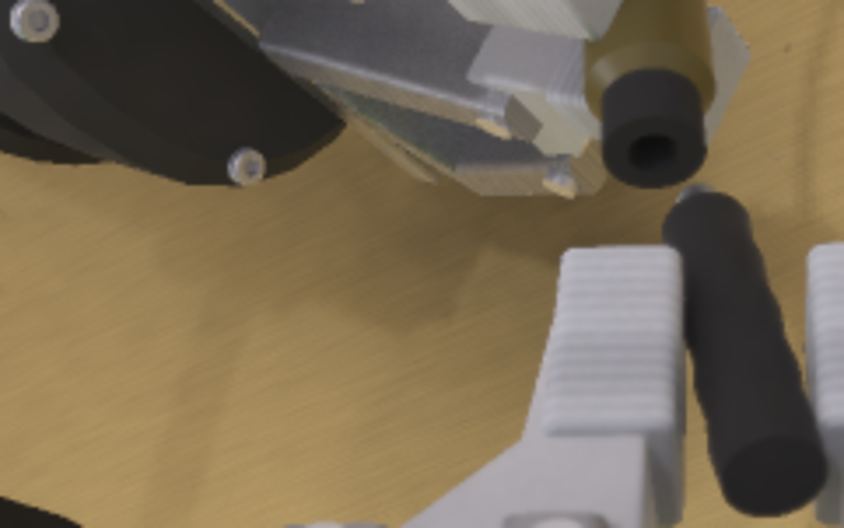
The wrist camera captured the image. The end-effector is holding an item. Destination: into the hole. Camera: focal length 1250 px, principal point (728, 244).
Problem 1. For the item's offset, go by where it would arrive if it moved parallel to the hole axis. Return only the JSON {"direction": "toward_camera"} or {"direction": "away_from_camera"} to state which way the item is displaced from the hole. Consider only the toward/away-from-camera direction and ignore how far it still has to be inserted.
{"direction": "away_from_camera"}
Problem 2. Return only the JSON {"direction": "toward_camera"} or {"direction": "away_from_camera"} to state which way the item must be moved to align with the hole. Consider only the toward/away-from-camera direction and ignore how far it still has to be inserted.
{"direction": "toward_camera"}
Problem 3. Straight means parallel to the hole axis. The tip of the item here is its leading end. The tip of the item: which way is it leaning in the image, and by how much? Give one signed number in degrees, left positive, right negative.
5°
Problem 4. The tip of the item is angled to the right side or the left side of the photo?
It is angled to the left side.
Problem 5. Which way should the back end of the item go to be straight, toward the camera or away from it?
Away from the camera, by 18°.
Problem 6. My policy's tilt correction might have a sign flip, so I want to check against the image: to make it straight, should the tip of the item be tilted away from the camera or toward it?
The tip should be tilted toward the camera.
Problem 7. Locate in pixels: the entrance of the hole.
(654, 153)
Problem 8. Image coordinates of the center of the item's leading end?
(698, 202)
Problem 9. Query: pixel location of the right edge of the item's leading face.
(721, 199)
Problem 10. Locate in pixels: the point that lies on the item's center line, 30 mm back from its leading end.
(753, 401)
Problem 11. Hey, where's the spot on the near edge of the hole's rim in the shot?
(652, 134)
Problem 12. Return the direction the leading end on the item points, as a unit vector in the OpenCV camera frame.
[-0.16, -0.53, 0.83]
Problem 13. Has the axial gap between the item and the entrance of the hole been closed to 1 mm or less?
yes
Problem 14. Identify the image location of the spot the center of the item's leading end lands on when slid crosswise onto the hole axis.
(654, 160)
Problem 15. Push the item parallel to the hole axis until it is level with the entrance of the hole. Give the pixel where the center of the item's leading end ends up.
(697, 195)
